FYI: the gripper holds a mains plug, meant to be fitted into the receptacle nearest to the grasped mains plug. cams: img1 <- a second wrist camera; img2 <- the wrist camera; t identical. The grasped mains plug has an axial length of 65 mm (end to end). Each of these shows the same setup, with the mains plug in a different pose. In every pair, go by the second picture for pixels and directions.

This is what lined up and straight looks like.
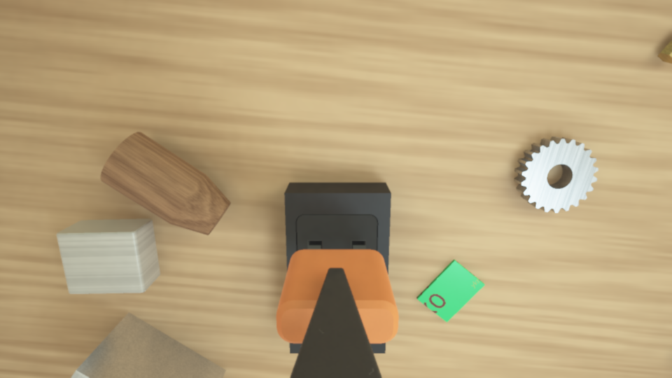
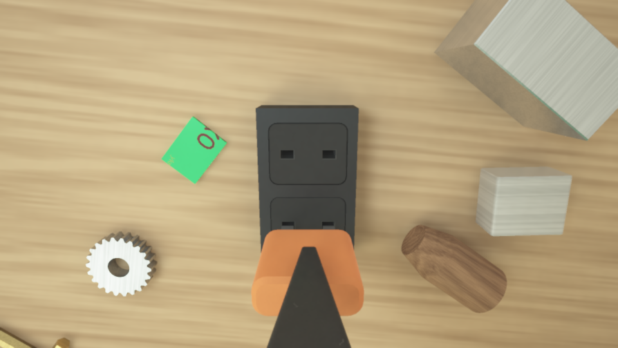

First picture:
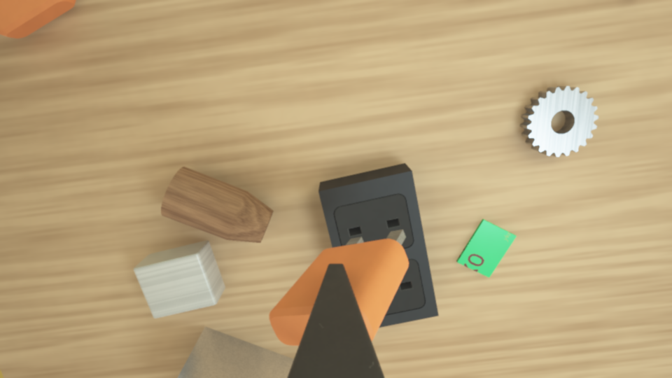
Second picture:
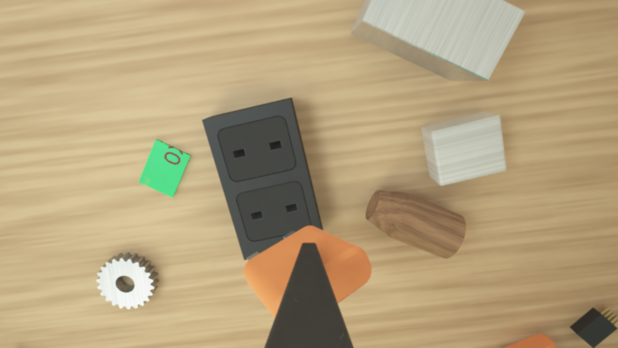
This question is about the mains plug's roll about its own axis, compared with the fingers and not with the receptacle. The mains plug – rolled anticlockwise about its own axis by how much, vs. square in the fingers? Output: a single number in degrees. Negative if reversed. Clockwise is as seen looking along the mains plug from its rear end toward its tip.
20
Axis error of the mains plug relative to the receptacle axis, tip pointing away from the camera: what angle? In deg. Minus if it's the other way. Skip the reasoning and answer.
16
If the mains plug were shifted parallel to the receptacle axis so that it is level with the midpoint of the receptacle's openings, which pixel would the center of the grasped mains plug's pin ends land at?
(276, 222)
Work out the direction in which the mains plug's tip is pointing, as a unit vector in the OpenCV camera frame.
[-0.42, -0.06, 0.91]
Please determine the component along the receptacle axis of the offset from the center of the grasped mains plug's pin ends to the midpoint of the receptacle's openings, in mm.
33 mm
